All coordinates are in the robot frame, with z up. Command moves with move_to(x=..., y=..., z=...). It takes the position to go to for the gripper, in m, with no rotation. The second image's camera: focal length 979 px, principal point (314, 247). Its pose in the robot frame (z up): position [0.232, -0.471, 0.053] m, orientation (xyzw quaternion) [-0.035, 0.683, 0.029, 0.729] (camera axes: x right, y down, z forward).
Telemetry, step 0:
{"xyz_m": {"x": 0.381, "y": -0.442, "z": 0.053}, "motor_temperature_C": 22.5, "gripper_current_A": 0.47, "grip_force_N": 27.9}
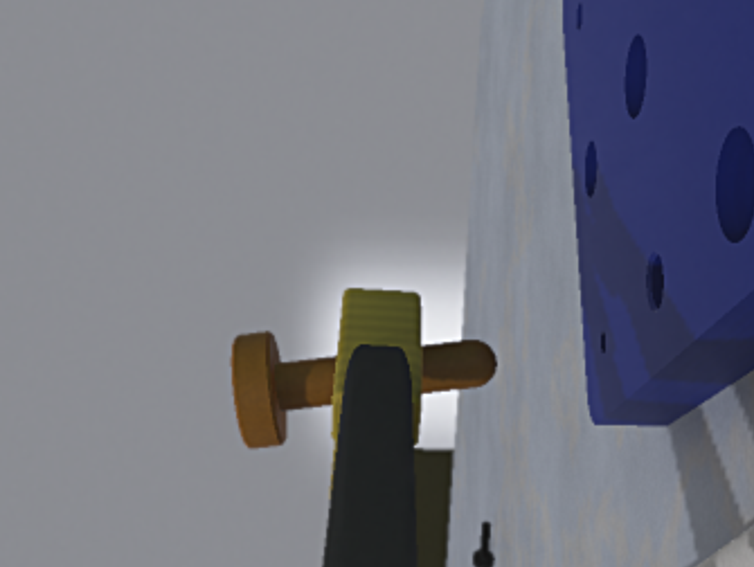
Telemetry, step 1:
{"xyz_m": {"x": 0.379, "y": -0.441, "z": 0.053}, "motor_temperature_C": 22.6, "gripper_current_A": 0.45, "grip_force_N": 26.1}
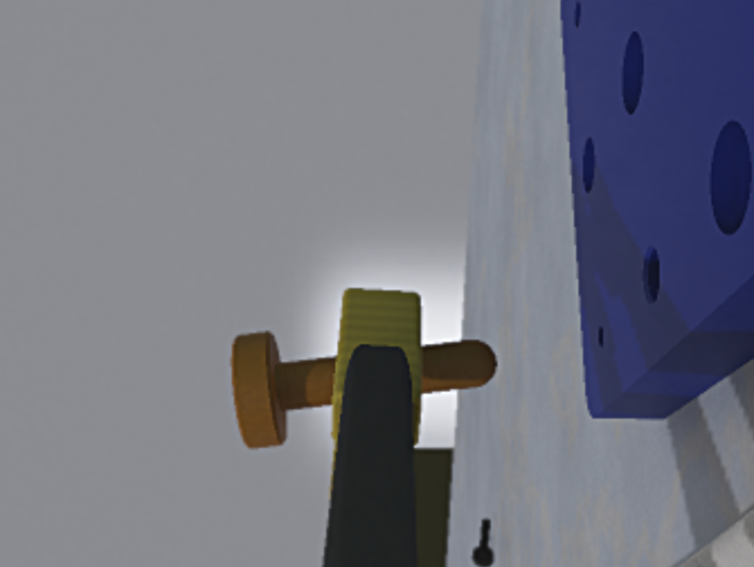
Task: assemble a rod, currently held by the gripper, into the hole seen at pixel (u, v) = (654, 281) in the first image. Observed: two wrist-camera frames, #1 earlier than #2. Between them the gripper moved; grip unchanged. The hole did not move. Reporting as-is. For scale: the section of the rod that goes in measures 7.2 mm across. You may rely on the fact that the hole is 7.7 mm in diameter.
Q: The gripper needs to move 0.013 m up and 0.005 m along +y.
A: move_to(x=0.379, y=-0.436, z=0.066)
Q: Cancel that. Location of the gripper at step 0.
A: {"x": 0.381, "y": -0.442, "z": 0.053}
